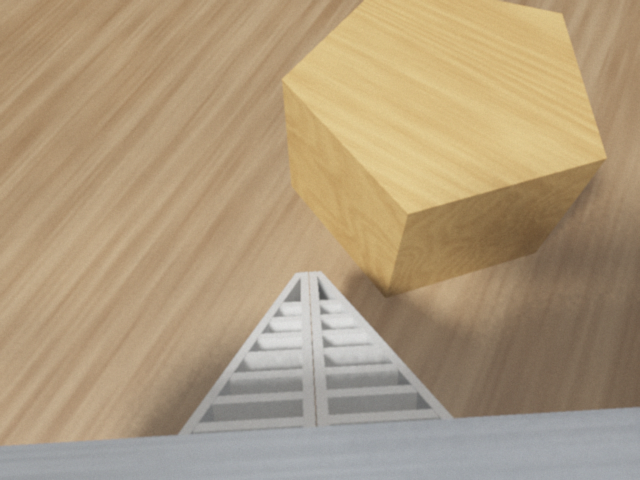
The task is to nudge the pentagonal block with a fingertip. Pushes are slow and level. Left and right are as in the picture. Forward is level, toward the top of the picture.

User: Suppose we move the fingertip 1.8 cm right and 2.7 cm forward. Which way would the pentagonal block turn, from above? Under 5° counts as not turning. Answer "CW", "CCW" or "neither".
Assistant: neither

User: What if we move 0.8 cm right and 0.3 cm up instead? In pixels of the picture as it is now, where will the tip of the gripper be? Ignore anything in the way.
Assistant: (349, 302)

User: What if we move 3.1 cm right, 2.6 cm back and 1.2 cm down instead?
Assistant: (458, 444)
